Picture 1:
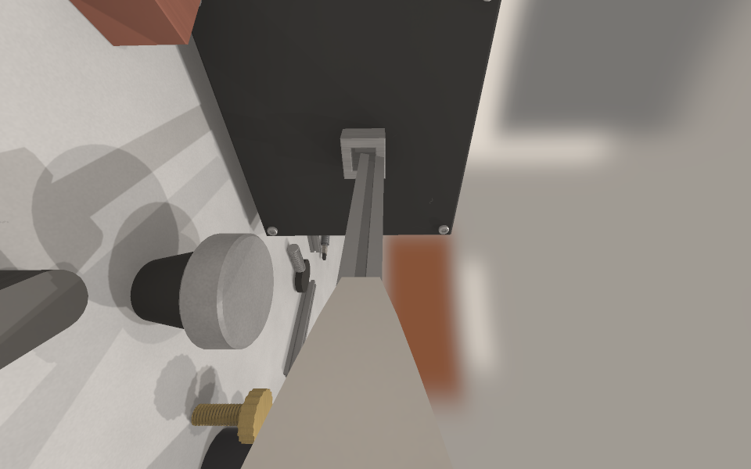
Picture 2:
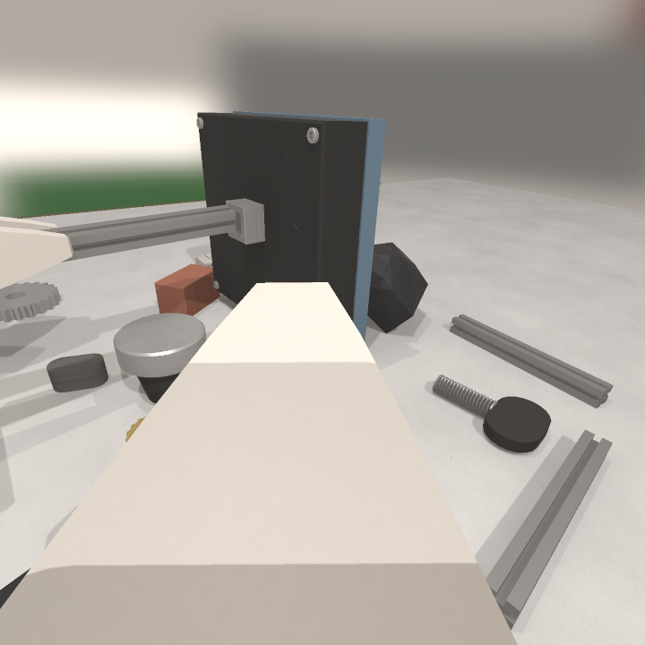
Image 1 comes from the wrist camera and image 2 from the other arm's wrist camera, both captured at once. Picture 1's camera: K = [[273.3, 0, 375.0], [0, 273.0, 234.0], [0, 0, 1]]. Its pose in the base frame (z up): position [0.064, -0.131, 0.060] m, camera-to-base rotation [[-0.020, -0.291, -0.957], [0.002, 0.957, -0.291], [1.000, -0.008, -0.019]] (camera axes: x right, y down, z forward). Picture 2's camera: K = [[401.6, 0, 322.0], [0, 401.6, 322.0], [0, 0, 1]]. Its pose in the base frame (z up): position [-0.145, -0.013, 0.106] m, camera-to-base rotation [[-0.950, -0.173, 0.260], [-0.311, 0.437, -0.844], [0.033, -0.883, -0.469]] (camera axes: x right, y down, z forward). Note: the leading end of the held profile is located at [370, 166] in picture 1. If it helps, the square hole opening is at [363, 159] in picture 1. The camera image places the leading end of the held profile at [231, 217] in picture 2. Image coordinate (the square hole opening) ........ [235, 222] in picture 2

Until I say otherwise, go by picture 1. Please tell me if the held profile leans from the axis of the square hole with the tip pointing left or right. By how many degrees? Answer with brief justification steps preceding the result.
Tip at [370, 166]
50 mm back along its center line: [362, 242]
If it were straight, that would be at [366, 245]
The difference has a component of 4.3 px left
At about 3.46 px/mm, that's 4.3 / 3.46 = 1.2 mm
Its tail end leans asin(1.2 / 50) = 1° that way, so its tip points right
So: Right, 1°

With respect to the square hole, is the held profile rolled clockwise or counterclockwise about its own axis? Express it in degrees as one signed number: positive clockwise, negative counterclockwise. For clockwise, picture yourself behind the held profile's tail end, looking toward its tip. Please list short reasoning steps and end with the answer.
Across its tip, its midline runs from [358, 164] to [381, 168]
Matched to the square hole, that would run from [358, 166] to [382, 166]
So it's rolled about 11° clockwise
So: 11

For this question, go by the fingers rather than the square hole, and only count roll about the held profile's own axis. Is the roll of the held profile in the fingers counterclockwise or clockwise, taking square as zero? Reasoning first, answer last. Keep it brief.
Across its tip, its midline runs from [358, 164] to [381, 168]
Square in the fingers, that would run from [358, 166] to [382, 166]
So it's rolled about 11° clockwise
So: Clockwise

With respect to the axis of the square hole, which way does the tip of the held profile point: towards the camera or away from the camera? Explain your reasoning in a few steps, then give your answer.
Tip at [370, 166]
50 mm back along its center line: [362, 242]
If it were straight, that would be at [366, 245]
The difference has a component of 3.4 px towards the camera
At about 2.53 px/mm, that's 3.4 / 2.53 = 1.3 mm
Its tail end leans asin(1.3 / 50) = 1° that way, so its tip points away from the camera
So: Away

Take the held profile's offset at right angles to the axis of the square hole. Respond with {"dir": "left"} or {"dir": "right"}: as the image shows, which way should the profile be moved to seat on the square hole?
{"dir": "left"}

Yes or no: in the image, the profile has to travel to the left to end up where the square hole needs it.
Yes

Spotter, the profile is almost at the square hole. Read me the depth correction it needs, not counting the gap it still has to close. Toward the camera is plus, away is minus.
+1.1 mm

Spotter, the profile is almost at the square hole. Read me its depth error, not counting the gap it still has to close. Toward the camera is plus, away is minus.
-1.1 mm

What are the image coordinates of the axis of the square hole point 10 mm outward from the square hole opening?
[362, 170]

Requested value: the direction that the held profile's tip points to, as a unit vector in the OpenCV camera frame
[0.03, -0.63, 0.77]

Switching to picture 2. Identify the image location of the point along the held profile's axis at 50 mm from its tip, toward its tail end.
[126, 234]

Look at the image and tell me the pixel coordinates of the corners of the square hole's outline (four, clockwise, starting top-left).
[229, 210], [239, 214], [241, 234], [231, 230]

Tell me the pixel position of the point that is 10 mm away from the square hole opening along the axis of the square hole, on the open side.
[217, 225]

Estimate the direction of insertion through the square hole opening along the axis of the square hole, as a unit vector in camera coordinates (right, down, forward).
[0.77, -0.28, 0.58]

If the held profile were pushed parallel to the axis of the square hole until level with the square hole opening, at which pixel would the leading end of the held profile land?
[236, 217]

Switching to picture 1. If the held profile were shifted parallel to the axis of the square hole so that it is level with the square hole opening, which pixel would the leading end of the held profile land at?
[370, 162]

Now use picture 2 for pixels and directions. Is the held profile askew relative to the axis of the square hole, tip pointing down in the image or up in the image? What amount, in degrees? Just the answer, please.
Up, 1°
